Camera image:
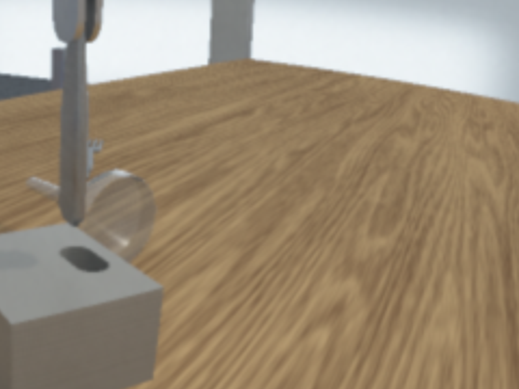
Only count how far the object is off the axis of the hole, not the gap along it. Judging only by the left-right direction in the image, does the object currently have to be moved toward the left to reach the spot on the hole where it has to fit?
No
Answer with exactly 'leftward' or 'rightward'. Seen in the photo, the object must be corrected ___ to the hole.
rightward
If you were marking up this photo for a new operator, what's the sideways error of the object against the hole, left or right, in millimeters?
Left, 5 mm
